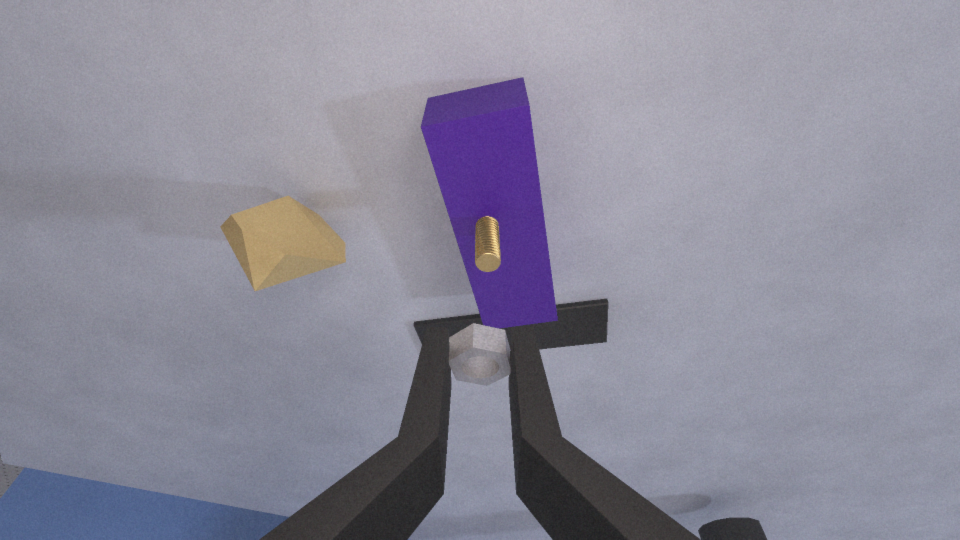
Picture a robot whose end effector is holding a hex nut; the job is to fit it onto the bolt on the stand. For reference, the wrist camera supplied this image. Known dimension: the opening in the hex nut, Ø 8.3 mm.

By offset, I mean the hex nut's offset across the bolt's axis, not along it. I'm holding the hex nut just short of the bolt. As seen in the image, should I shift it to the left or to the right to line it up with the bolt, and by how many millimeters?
To the right, 2.2 mm

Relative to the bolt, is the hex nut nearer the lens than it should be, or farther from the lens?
Nearer
